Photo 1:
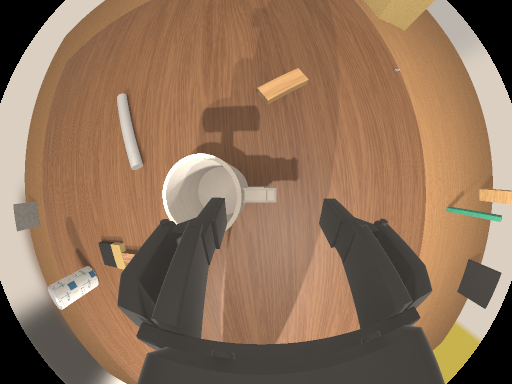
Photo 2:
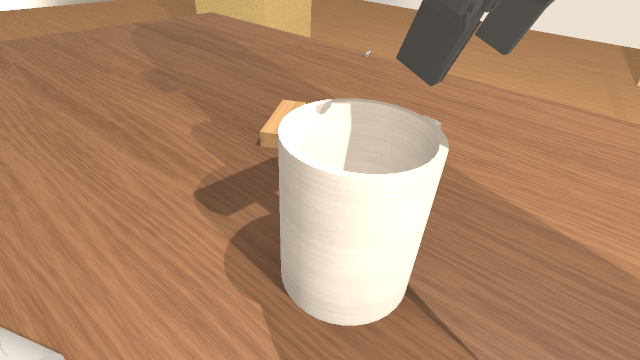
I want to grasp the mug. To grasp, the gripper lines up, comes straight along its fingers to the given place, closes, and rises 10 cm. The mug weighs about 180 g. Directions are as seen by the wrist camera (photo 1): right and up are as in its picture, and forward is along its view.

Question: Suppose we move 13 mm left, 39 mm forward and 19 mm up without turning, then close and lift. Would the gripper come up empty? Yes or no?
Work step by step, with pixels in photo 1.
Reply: Open fingertips: [219, 184] and [290, 184]
Their height above the table: 67 mm
Way in: clear.
The fingers overlap it by 21 mm from their tips.
Width at the pads: 36 mm
Once gripped, the pads press on it about 10° from head-on.
Weight: about 180 g
Center of mass: [220, 193]
The pads can hold that.
Answer: No

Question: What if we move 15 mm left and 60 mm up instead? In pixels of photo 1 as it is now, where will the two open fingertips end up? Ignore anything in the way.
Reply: [206, 121] and [297, 121]

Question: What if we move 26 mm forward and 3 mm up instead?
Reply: [231, 203] and [309, 203]
